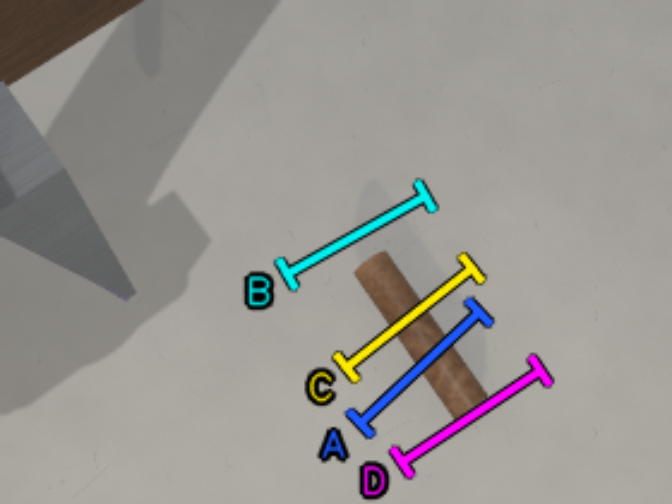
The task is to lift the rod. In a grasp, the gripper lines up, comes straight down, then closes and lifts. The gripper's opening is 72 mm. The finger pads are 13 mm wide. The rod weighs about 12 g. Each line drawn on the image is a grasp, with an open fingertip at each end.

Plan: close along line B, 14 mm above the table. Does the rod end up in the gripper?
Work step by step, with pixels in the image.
Open fingertips: [287, 274] and [425, 196]
Way in: clear.
Between the pads: nothing. They close 7 mm to the side of it.
Answer: No.
